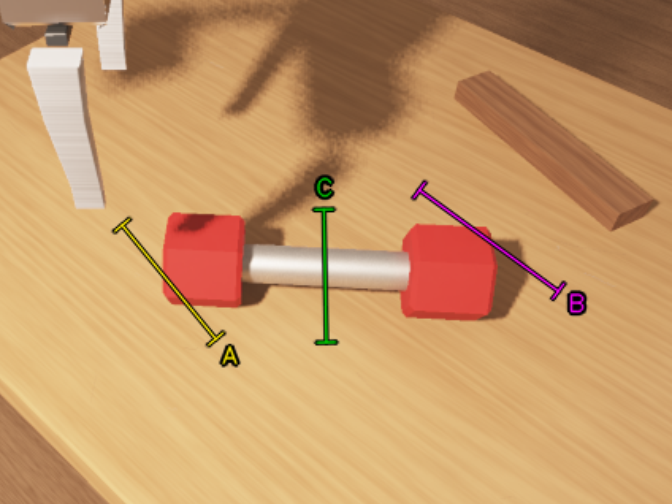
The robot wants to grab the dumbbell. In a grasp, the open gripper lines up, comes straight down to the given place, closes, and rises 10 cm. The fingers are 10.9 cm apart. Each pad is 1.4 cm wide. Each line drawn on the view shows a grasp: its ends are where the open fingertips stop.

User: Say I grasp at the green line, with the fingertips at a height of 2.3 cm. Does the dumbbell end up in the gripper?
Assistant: Yes
